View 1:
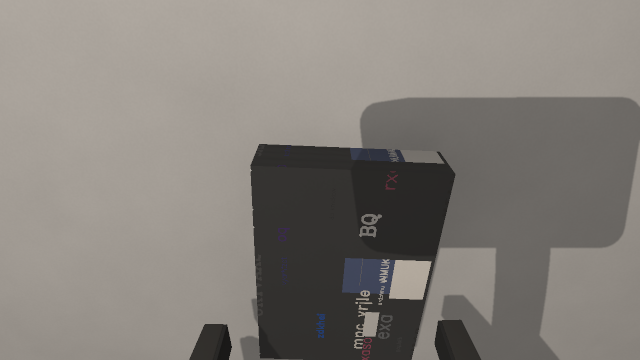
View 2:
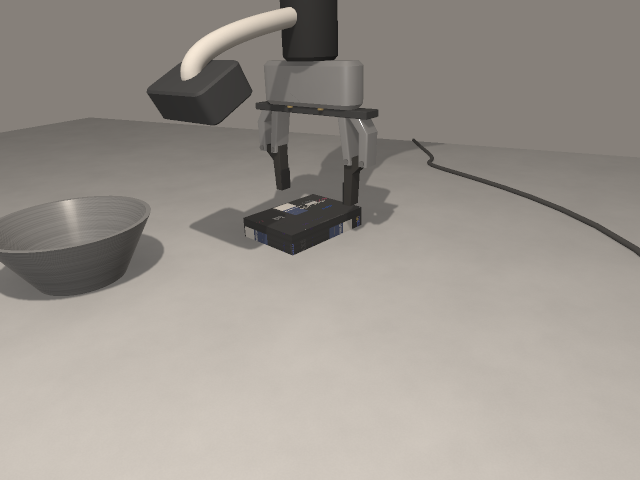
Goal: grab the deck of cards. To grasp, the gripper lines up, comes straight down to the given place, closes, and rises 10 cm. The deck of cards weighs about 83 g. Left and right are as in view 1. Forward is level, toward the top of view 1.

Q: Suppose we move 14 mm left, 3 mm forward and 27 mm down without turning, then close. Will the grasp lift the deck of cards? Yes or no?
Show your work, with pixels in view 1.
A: Open fingertips: (210, 275) and (385, 271)
Their height above the table: 4 mm
Way in: a finger hits the deck of cards at (392, 284).
Answer: No

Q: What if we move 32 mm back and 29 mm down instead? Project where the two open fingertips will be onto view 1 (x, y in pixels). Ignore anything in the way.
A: (251, 331) and (408, 328)

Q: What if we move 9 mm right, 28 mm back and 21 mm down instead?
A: (269, 340) and (435, 337)
